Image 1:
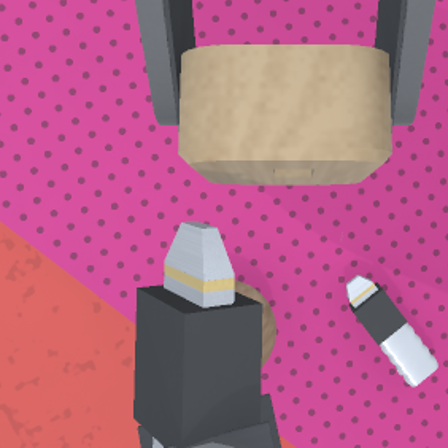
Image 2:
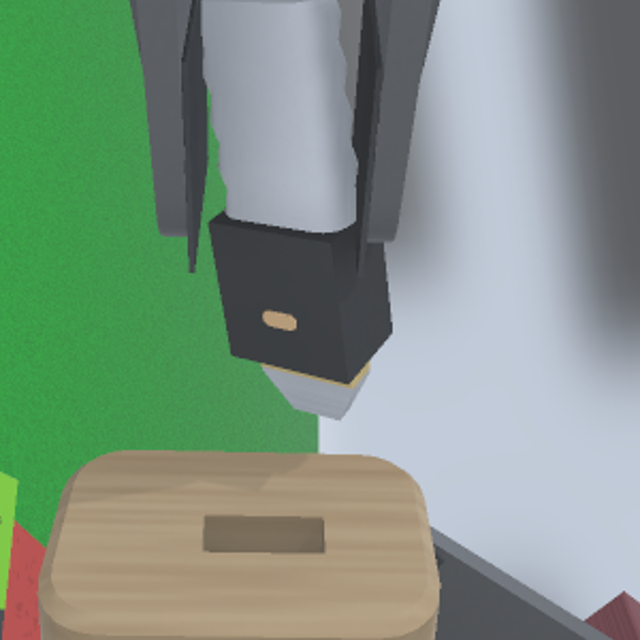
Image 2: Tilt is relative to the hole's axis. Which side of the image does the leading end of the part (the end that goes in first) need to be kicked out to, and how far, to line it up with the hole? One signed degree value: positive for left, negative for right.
10°

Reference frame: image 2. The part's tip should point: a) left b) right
a

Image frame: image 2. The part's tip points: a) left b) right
b

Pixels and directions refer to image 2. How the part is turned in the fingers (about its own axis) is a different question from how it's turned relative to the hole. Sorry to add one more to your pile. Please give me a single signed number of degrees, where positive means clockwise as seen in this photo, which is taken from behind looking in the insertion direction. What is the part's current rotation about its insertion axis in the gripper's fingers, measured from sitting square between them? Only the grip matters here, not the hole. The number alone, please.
31

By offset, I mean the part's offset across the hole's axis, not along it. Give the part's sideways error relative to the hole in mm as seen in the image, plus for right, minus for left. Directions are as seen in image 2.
+6.6 mm

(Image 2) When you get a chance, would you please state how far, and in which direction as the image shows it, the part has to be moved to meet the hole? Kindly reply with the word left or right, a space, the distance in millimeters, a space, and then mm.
left 6.6 mm

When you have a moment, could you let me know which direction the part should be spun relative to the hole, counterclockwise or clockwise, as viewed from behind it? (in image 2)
Counterclockwise

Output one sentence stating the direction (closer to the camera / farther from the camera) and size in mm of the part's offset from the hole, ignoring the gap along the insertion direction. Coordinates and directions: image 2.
The part is 14.7 mm farther from the camera.

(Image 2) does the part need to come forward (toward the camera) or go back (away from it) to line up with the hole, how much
forward, 14.7 mm

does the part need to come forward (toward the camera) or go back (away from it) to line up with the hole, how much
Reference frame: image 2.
forward, 14.7 mm
